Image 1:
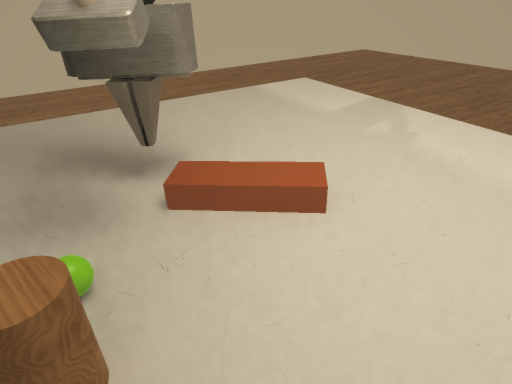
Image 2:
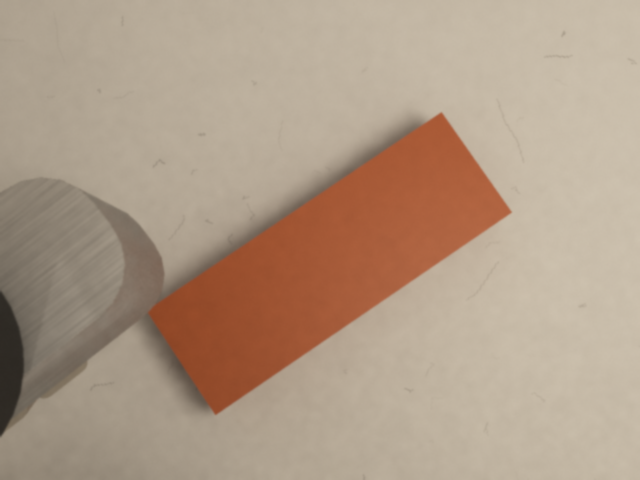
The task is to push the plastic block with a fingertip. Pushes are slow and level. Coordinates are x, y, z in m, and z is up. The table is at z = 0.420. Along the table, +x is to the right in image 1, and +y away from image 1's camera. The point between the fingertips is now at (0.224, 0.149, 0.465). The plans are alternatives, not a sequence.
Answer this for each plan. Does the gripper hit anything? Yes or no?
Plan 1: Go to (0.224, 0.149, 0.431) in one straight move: No
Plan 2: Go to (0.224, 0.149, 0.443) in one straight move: No
